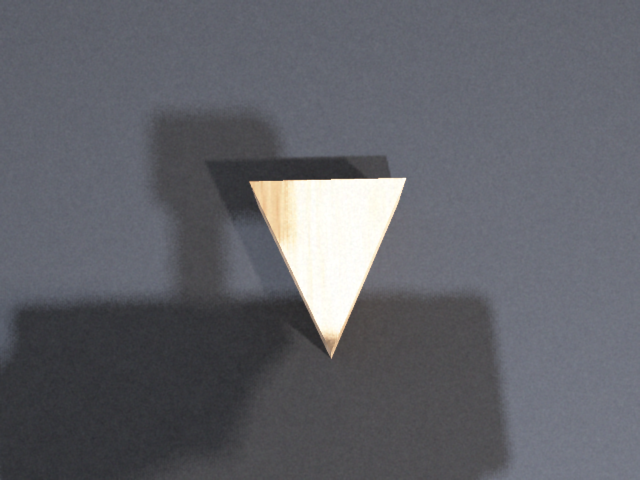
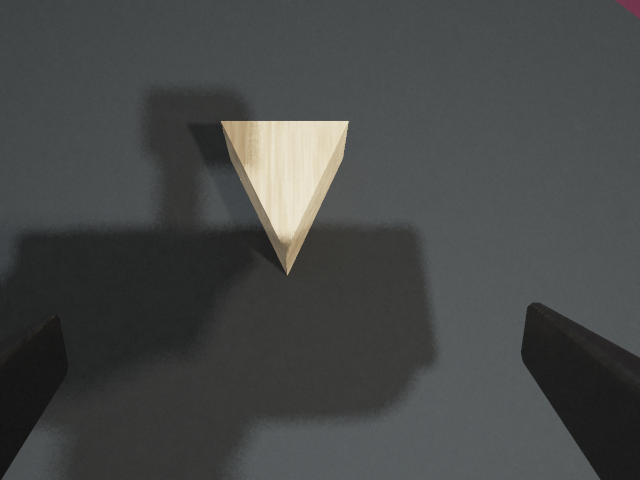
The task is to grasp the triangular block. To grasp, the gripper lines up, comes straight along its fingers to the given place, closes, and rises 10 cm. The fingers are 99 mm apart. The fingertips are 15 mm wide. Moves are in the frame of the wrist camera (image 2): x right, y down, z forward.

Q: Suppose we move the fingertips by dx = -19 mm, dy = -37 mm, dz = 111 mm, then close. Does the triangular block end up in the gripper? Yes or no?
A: Yes

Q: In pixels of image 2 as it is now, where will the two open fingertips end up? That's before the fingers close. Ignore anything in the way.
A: (147, 203) and (379, 200)

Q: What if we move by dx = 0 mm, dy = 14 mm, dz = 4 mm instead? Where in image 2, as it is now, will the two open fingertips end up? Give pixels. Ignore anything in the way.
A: (72, 403) and (517, 389)

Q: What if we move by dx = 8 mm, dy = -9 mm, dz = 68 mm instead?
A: (185, 276) and (471, 270)

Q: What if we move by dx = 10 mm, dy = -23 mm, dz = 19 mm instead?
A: (141, 235) and (534, 228)

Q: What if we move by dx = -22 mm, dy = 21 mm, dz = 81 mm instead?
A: (112, 356) and (379, 349)
